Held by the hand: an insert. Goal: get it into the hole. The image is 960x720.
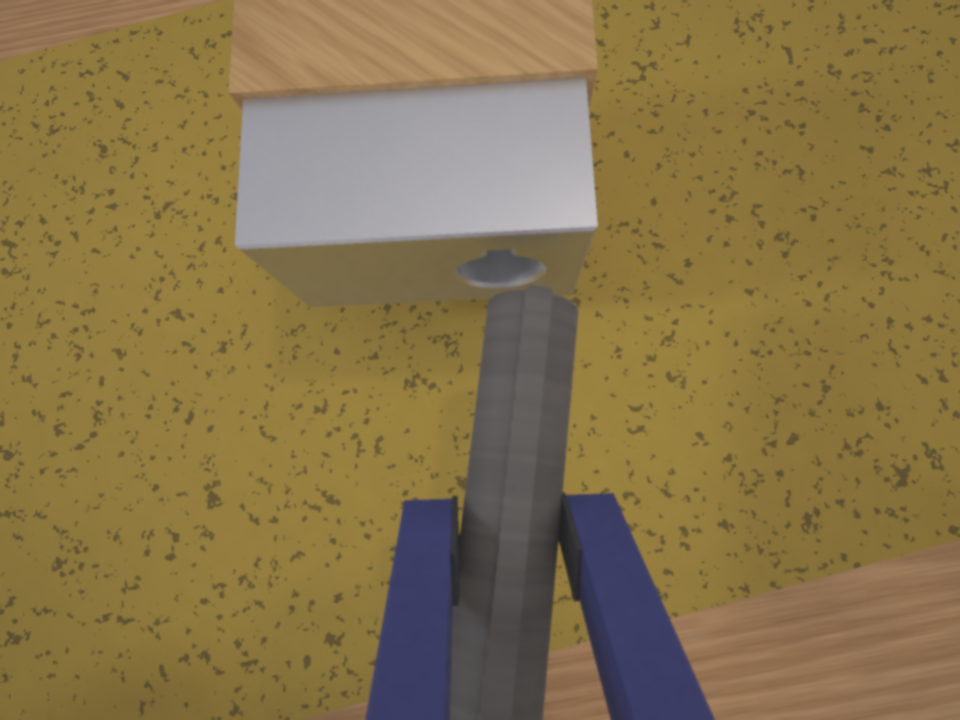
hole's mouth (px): (500, 272)
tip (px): (533, 304)
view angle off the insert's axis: 72°
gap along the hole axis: 10.8 mm
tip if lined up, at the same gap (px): (501, 316)
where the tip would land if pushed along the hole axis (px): (530, 258)
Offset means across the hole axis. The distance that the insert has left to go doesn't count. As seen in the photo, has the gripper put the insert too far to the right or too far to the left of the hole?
It has put it too far to the right.
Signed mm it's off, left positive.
-7.3 mm
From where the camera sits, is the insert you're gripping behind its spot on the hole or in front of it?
In front
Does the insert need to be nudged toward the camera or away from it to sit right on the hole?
Away from it
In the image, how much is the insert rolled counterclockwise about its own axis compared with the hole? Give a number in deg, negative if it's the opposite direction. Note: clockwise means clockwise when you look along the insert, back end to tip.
-4
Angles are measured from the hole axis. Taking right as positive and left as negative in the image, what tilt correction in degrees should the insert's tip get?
-9°
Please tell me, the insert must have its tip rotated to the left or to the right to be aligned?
To the left.
